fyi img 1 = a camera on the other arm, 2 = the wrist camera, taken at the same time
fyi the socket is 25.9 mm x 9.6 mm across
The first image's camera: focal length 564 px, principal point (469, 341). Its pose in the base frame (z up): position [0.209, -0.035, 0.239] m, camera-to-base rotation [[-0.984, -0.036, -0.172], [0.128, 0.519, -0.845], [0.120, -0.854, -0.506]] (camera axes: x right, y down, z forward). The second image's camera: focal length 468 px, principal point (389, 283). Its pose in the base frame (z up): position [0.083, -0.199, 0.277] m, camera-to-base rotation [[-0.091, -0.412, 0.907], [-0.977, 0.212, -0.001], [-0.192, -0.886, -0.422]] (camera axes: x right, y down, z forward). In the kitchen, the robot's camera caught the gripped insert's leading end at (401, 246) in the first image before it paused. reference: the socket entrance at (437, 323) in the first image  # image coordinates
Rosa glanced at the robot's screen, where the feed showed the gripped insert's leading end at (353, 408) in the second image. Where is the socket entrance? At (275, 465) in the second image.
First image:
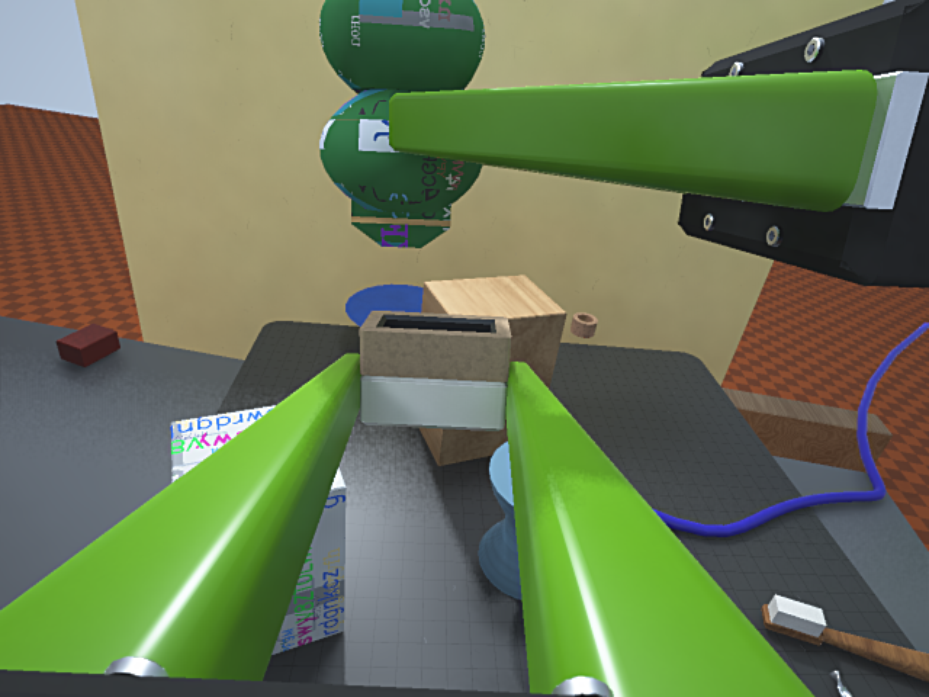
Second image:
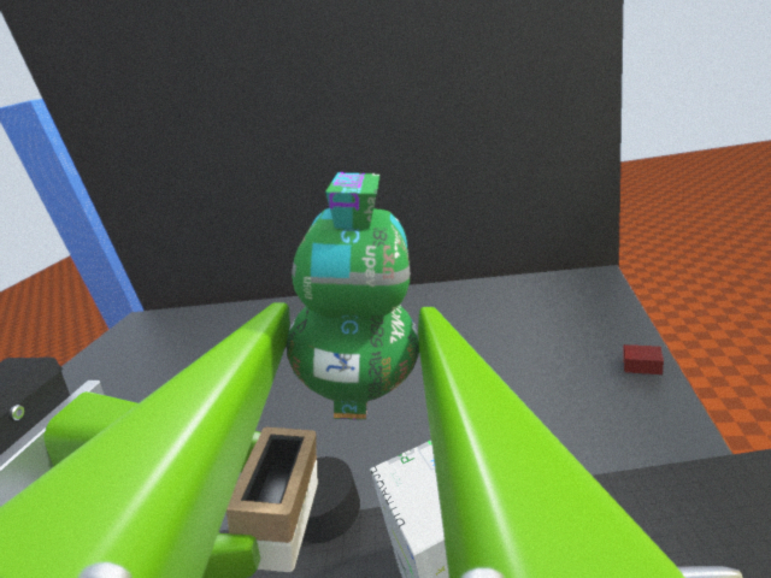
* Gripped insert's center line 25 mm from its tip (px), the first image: (403, 148)
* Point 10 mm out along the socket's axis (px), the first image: (439, 282)
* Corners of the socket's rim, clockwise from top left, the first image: (386, 315), (490, 320), (492, 331), (380, 326)
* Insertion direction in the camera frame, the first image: [-0.05, 0.95, 0.30]
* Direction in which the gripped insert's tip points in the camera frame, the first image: [-0.05, 0.95, 0.30]
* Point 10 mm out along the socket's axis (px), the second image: (273, 439)
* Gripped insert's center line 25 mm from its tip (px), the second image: (353, 338)
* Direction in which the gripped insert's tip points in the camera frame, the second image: [-0.04, 0.93, 0.38]
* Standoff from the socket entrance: 14.7 mm
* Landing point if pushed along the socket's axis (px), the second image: (352, 445)
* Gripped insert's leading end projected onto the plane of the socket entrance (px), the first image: (401, 299)

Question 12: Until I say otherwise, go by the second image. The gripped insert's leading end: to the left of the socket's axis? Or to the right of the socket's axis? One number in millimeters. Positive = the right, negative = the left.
+24.4

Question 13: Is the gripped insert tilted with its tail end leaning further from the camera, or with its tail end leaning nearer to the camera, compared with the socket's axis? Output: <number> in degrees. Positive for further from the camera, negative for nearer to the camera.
0

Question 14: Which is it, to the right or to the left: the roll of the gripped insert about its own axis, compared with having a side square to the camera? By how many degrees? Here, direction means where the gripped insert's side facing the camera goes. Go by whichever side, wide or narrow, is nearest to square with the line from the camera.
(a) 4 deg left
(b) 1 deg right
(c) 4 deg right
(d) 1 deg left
a

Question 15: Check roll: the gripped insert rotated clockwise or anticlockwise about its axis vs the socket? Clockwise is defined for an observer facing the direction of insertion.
Anticlockwise

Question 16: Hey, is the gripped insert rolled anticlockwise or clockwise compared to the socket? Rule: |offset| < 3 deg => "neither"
Anticlockwise

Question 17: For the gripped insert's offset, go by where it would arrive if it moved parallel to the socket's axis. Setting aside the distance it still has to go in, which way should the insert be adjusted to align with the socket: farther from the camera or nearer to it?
Nearer

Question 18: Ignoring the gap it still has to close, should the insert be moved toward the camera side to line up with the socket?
Yes

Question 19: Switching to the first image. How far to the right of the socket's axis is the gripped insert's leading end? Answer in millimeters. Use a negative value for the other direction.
-9.6

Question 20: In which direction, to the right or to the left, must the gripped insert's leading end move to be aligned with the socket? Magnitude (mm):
9.6 mm right
